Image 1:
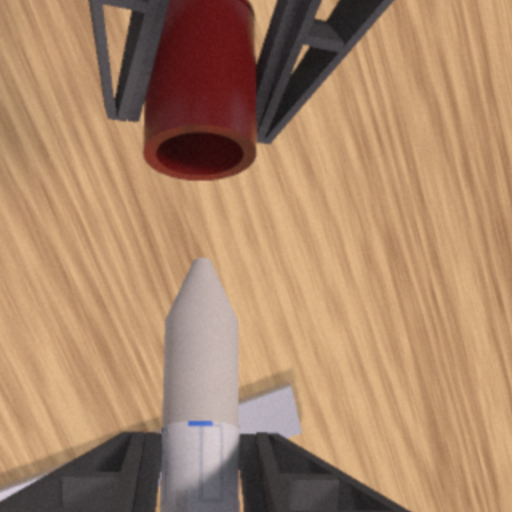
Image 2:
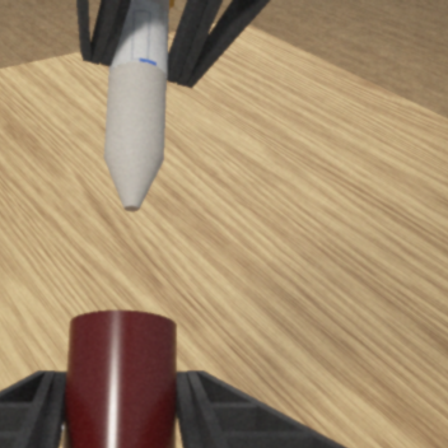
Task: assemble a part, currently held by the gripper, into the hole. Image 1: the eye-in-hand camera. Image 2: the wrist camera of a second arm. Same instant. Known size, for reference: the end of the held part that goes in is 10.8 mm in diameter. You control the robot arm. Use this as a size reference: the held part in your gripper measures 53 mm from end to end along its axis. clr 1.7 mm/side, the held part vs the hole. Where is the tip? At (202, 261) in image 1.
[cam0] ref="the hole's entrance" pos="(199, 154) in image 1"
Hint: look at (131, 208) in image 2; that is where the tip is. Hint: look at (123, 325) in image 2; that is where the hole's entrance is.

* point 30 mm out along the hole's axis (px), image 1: (198, 332)
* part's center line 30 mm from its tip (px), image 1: (200, 459)
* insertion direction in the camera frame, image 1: [0.01, -0.96, 0.29]
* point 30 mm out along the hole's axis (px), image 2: (127, 169)
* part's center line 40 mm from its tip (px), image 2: (140, 13)
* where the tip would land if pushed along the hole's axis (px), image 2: (128, 319)
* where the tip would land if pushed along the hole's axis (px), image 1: (203, 142)
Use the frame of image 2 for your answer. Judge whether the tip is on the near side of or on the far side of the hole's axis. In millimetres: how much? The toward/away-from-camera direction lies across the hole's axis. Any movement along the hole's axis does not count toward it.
near side, 4.0 mm
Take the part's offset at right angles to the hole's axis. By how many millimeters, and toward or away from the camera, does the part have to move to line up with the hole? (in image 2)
4.0 mm away from the camera.
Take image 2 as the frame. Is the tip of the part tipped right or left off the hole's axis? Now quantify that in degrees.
left, 1 degree
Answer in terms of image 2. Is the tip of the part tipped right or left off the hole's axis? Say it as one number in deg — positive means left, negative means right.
1
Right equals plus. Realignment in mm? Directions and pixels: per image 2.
-0.9 mm
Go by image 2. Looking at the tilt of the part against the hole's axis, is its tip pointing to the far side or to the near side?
far side
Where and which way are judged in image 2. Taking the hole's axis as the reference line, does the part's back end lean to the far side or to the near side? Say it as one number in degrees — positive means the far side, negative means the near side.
-2
